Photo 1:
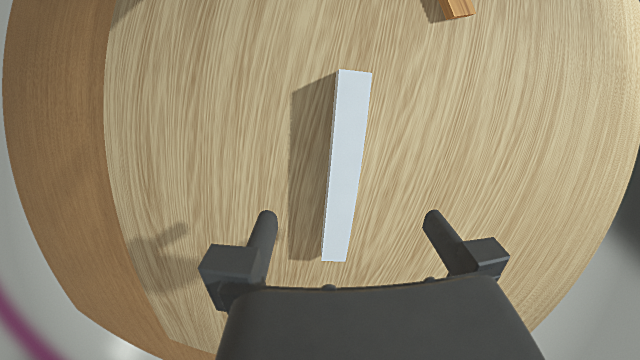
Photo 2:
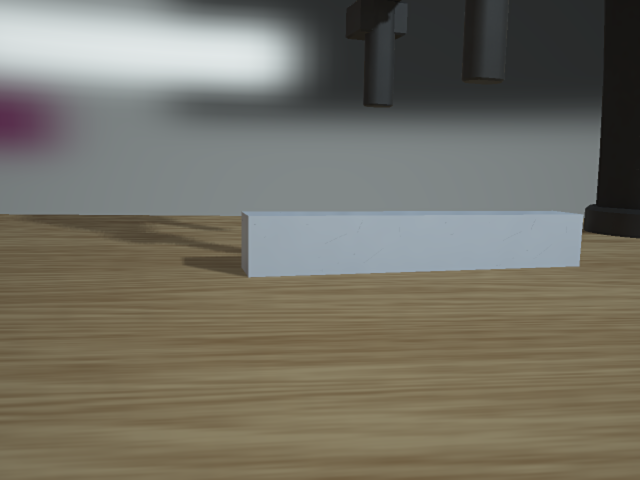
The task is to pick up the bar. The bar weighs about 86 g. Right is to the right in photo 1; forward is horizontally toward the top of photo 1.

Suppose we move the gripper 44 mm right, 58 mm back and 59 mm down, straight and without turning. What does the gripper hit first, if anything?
The bar

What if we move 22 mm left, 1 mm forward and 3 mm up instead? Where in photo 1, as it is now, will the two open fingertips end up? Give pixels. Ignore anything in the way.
(239, 221) and (391, 223)

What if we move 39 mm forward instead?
(271, 154) and (436, 158)
